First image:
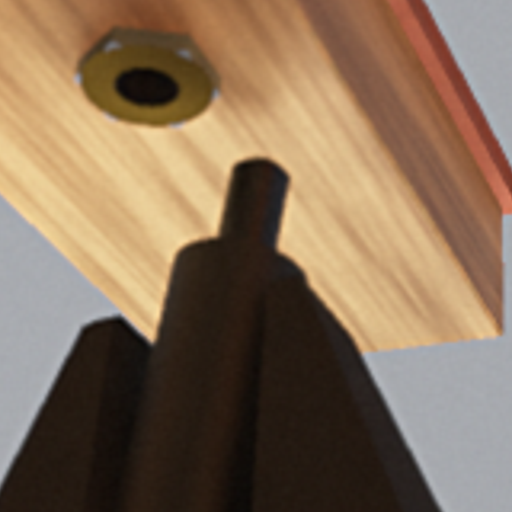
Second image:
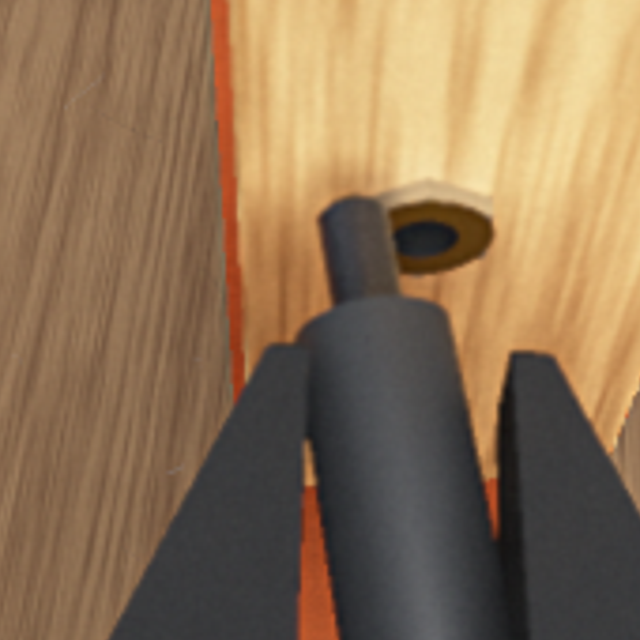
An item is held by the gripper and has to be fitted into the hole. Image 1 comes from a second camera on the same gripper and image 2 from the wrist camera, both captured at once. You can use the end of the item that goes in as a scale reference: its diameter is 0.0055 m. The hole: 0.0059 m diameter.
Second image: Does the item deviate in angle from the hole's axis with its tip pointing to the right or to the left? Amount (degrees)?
5° left

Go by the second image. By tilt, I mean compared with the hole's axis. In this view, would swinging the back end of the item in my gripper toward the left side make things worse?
No

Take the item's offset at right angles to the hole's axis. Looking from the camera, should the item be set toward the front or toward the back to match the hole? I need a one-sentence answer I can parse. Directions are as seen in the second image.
It should be set toward the back.

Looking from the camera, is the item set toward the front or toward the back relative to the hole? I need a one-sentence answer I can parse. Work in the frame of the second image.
It is set toward the front.

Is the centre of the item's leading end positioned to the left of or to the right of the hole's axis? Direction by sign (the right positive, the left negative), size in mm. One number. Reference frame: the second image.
-5.7

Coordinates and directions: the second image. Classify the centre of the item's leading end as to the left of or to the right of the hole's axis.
left

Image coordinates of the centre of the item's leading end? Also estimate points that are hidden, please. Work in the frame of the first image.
(261, 168)

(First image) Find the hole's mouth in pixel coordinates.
(146, 87)

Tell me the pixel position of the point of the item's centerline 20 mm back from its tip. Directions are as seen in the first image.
(221, 367)

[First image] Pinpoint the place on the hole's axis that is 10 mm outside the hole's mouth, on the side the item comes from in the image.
(132, 182)

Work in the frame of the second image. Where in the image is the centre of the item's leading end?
(350, 207)

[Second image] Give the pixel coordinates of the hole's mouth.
(423, 239)

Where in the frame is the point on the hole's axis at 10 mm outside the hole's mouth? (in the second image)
(434, 344)

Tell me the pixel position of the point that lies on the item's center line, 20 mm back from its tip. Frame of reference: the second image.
(392, 445)

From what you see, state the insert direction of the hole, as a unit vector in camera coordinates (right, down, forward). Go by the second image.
[-0.05, -0.86, 0.51]

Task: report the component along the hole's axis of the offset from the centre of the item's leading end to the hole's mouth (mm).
3.3

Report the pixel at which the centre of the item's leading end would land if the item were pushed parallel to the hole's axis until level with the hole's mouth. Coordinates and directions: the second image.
(347, 172)

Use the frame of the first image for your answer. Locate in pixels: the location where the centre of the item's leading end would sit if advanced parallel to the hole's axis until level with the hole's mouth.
(264, 138)

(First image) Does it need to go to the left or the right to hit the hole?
left
